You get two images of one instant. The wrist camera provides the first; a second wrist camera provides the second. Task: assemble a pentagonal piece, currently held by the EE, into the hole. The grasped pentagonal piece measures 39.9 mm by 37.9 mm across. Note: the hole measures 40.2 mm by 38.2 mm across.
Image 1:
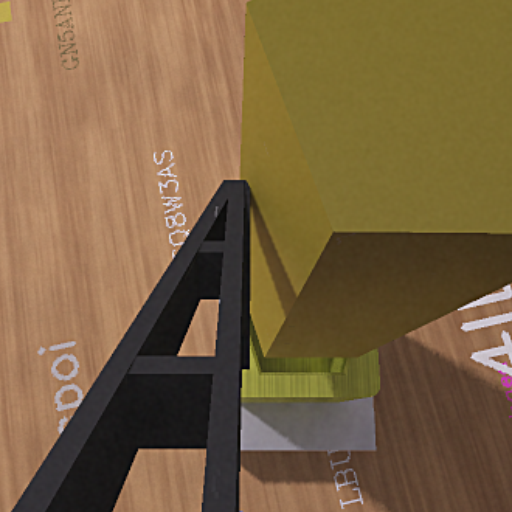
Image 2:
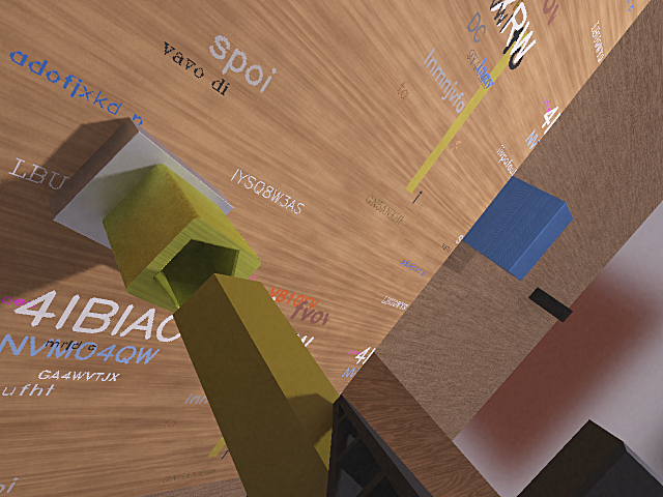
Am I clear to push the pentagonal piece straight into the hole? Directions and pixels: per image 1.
No. Shift the pentagonal piece 1.8 mm down in the image. Then push it straight in.
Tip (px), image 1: [308, 294]
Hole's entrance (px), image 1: [301, 315]
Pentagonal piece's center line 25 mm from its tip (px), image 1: [321, 273]
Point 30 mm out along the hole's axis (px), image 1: [311, 296]
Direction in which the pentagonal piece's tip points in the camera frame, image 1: [-0.03, 0.32, 0.95]
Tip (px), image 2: [220, 307]
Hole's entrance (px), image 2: [199, 275]
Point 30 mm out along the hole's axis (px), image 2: [222, 314]
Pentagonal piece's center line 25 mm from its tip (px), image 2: [242, 347]
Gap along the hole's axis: 24.1 mm
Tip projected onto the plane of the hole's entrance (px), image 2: [202, 276]
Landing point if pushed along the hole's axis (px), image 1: [300, 309]
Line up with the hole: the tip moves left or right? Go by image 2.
Left
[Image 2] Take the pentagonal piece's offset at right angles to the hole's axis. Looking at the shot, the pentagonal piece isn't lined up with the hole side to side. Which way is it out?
Right
